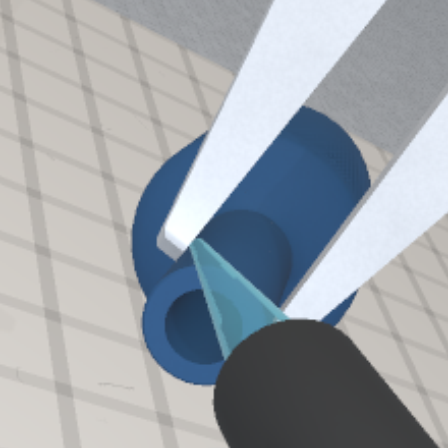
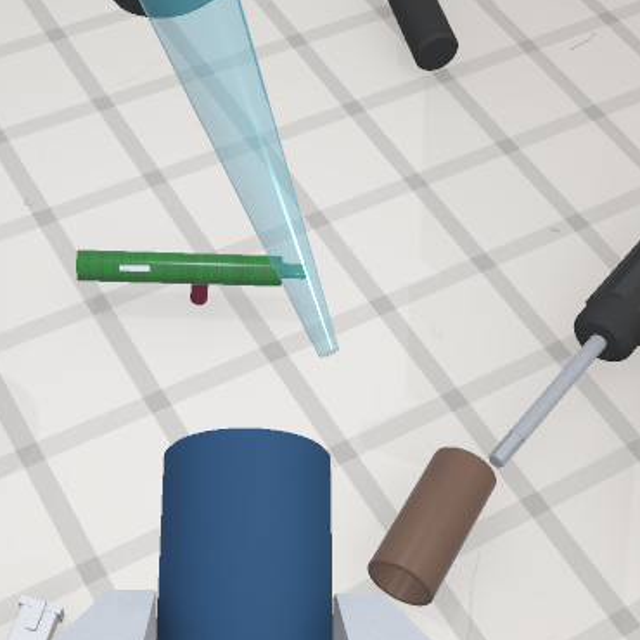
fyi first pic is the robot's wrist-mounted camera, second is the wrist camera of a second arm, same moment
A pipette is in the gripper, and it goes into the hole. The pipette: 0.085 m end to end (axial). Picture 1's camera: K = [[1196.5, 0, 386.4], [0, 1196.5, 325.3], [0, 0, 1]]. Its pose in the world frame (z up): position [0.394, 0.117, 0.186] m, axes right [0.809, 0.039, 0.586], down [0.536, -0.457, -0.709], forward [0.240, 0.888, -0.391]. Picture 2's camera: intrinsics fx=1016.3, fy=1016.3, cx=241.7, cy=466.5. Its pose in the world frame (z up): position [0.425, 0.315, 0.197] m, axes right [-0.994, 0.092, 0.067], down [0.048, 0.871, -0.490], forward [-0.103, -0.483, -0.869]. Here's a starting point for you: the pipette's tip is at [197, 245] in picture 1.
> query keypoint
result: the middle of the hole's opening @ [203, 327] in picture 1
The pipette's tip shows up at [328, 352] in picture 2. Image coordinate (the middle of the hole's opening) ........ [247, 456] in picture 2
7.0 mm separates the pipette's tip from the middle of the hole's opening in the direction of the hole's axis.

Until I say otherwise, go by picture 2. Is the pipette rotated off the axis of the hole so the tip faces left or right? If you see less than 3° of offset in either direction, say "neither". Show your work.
Tip at [328, 352]
30 mm back along its center line: [225, 86]
If it were straight, that would be at [325, 94]
The difference has a component of 99.7 px left
At about 9.65 px/mm, that's 99.7 / 9.65 = 10.3 mm
Its back end leans asin(10.3 / 30) = 20° that way, so its tip points right
Answer: right

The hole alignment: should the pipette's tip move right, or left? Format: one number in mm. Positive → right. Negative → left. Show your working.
Tip at [328, 352], hole at [247, 456]
Gap along the axis ≈ 7.0 mm
Pushed straight in, it lands at [329, 421]
Its miss has a component of 82.4 px right
Scale that way ≈ 10.12 px/mm
Offset = 82.4 / 10.12 = 8.1 mm
Answer: -8.1

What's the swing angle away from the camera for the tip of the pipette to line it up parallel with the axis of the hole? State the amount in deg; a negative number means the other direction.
-8

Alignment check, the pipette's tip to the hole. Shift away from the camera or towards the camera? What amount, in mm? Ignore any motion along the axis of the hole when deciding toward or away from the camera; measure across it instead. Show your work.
Picture 2: tip at [328, 352], hole at [247, 456]
Picture 1: tip at [197, 245], hole at [203, 327]
Let g be the gap along the axis, d the offset away from picture 2's camera, and s the offset to the right in picture 2
s ≈ 8.1 mm
In picture 2 it looks 10.1 mm out along the axis: 0.94 g - 0.33 d + 0.01 s = 10.1
In picture 1 it looks -8.8 mm out along the axis: 0.31 g + 0.93 d - 0.2 s = -8.8
Solving: g = 7.1 mm, d = -10.1 mm
Answer: 10.1 mm away

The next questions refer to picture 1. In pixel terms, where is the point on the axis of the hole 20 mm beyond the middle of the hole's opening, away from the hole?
[178, 370]

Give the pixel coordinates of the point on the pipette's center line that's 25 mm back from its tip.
[243, 317]

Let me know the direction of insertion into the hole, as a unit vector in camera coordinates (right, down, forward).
[0.00, -0.26, 0.96]

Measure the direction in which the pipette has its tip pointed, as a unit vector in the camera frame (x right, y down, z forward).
[-0.34, -0.38, 0.86]

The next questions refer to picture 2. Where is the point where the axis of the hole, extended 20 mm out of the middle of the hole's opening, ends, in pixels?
[249, 284]

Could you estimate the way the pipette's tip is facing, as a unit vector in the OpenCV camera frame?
[0.34, 0.92, -0.18]

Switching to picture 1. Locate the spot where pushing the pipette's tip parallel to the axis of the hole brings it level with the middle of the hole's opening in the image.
[205, 235]

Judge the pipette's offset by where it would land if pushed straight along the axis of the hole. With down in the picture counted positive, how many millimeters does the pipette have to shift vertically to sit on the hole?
12.9 mm

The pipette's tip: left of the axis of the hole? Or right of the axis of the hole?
right
